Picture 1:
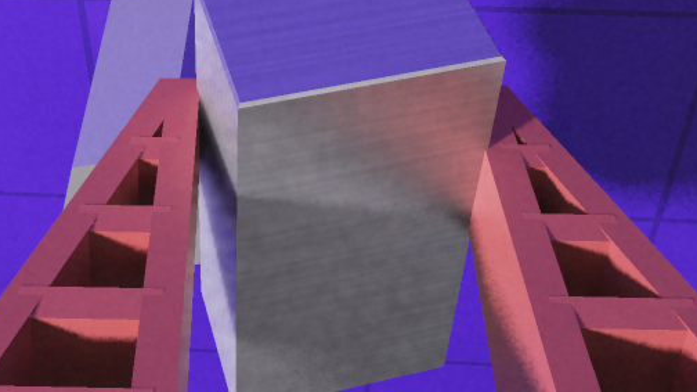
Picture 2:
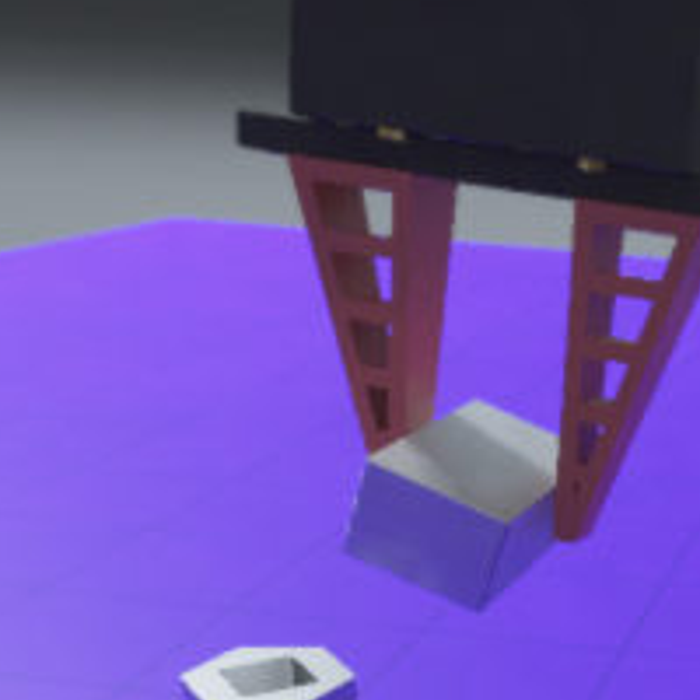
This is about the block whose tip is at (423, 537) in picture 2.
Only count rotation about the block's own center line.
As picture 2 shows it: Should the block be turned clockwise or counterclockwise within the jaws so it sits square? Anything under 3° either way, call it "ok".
counterclockwise

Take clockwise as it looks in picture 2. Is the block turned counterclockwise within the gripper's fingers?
no

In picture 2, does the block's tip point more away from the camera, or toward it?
toward

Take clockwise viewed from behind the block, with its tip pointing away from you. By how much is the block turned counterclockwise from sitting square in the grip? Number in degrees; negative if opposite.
15
